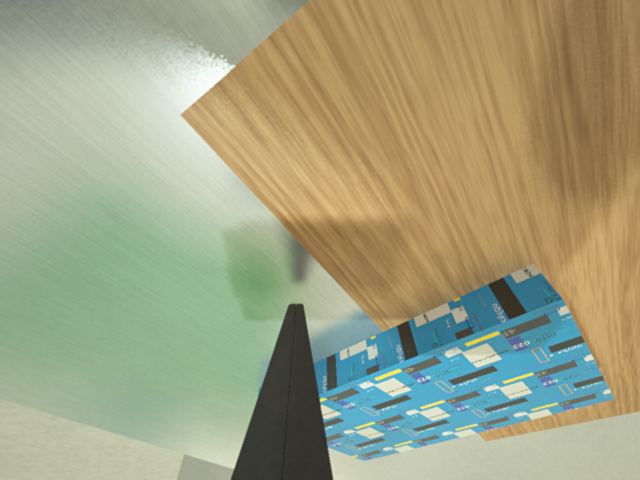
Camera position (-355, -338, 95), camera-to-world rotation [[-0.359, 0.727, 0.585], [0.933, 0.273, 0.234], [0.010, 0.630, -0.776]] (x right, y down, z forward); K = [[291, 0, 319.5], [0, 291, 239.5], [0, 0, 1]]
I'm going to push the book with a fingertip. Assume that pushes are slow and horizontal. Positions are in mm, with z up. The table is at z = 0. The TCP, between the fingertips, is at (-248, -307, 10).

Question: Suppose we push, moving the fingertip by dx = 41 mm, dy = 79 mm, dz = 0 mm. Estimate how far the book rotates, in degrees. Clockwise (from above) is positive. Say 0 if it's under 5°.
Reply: 0

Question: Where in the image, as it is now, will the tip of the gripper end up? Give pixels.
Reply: (398, 377)

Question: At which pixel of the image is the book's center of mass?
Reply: (422, 393)

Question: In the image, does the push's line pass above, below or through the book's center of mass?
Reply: Through it
